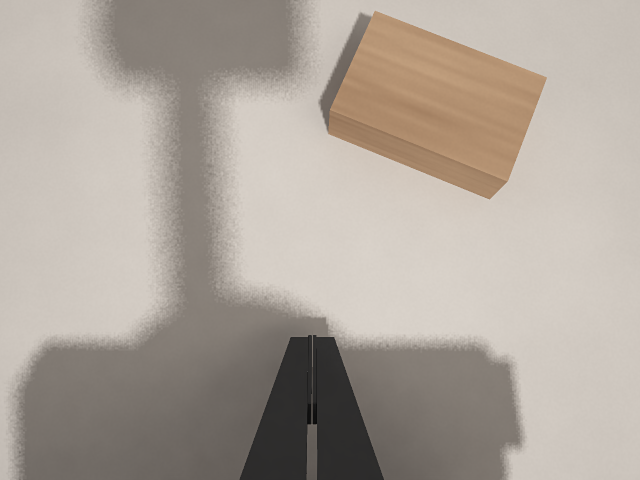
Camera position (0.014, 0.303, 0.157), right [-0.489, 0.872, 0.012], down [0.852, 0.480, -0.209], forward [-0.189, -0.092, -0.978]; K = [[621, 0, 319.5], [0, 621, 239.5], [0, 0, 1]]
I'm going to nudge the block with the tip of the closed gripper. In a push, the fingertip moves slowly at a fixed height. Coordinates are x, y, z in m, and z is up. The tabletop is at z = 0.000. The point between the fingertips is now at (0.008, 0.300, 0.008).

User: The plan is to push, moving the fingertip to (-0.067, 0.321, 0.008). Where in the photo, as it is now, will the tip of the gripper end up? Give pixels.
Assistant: (525, 127)

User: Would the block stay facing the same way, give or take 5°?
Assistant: No
